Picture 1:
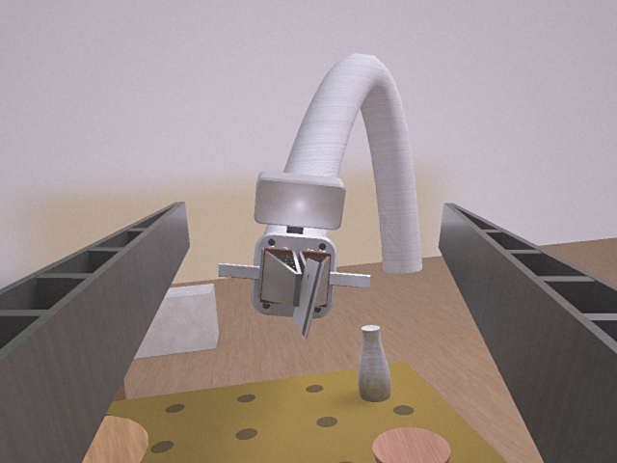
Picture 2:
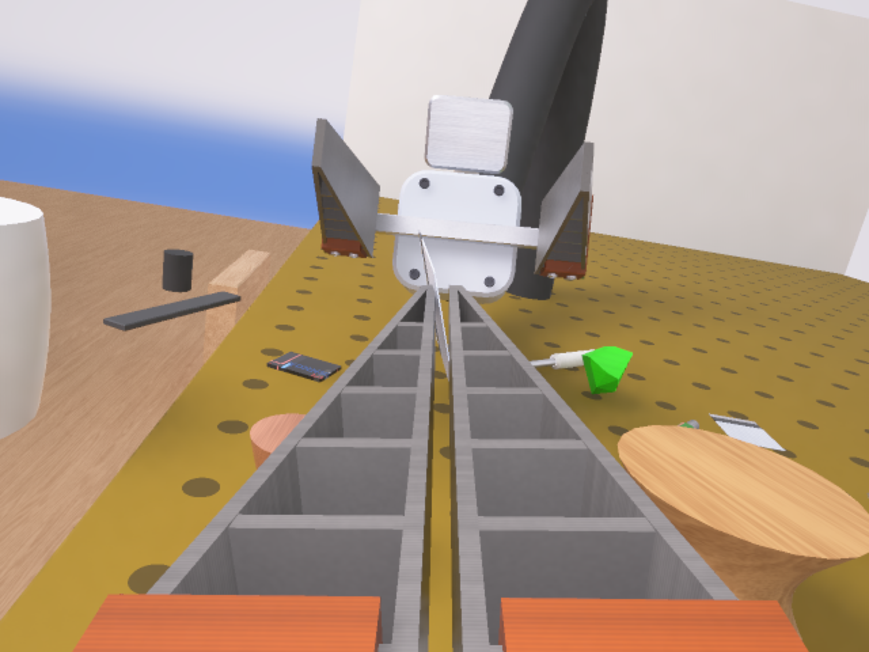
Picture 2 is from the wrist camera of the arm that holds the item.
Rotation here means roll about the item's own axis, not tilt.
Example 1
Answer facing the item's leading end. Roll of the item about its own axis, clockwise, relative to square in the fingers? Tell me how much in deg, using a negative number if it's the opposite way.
9.2

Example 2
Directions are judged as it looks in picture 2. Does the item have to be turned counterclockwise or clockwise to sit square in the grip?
Clockwise

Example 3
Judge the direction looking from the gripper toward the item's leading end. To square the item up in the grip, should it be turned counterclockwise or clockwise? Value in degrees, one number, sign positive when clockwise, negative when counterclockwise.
9.2

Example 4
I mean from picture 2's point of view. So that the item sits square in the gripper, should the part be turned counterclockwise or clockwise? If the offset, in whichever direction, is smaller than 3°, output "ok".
Clockwise
